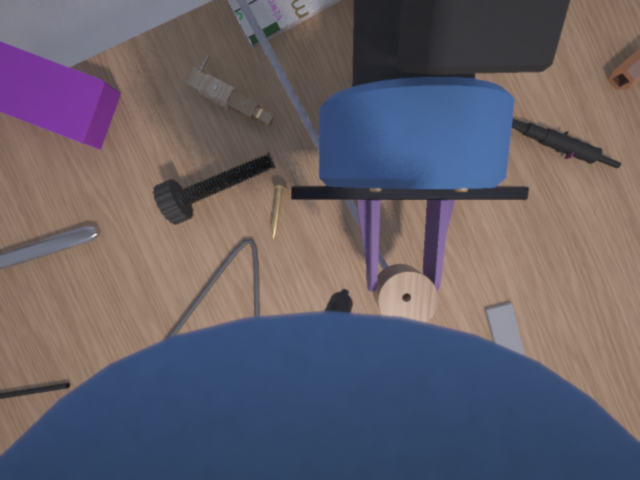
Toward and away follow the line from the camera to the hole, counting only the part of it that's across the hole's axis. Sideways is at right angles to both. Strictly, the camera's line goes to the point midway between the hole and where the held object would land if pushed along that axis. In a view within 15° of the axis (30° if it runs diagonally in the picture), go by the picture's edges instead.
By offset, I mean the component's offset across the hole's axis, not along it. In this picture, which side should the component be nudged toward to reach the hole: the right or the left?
It should be nudged toward the right.
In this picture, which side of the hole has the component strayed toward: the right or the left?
It has strayed toward the left.
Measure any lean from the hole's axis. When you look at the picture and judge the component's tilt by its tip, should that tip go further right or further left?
The tip should go further left.
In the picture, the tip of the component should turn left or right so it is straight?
left
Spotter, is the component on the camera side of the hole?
Yes
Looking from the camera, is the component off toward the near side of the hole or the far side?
Near side
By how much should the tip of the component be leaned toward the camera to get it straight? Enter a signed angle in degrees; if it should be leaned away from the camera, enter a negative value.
4.8°
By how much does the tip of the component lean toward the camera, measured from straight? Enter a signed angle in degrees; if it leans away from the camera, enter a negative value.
-4.8°
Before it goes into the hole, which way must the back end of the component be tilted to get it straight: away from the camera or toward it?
The back end must be tilted 4.8° away from the camera.
